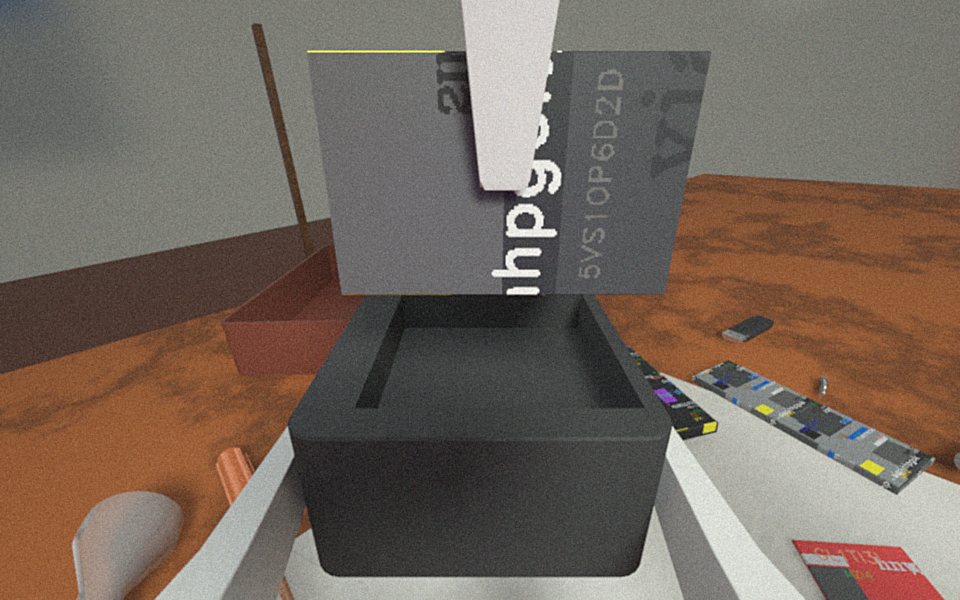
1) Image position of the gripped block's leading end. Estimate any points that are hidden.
(497, 247)

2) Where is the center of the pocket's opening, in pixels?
(494, 337)

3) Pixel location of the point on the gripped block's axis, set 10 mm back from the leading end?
(497, 205)

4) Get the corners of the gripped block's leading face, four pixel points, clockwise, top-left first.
(398, 219), (588, 219), (664, 294), (341, 294)

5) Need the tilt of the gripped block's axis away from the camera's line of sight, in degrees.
73.1

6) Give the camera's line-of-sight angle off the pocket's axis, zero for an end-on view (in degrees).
60.9

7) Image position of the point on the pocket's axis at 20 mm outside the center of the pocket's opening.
(496, 264)

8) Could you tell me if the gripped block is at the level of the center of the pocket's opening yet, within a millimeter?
no

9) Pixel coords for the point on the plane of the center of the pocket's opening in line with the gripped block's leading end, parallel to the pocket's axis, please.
(495, 337)

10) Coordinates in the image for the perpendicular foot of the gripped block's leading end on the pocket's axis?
(496, 247)

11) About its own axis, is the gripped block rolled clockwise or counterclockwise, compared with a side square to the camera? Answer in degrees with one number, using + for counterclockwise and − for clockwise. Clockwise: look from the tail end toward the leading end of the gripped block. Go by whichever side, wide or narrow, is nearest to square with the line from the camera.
2.4

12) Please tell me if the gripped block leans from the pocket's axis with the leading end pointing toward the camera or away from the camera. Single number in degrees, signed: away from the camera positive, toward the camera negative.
-0.1
